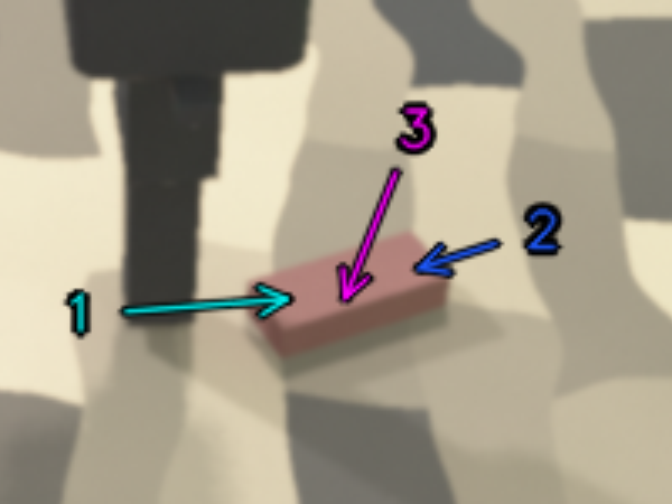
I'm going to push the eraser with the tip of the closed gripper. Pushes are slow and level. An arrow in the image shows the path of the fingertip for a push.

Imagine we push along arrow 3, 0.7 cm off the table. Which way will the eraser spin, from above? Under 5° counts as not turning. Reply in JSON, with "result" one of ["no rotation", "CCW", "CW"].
{"result": "CW"}
